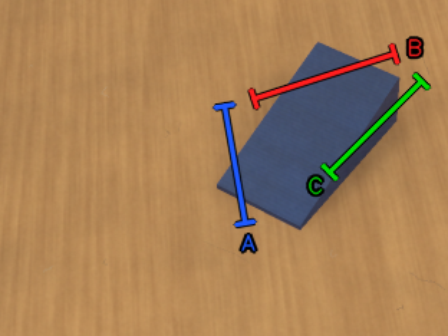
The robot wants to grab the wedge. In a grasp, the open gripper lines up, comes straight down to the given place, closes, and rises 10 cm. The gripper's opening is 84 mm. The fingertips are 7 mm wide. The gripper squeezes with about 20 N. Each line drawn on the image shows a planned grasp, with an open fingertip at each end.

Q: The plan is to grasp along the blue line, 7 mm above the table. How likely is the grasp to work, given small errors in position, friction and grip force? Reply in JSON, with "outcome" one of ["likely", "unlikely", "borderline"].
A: {"outcome": "unlikely"}
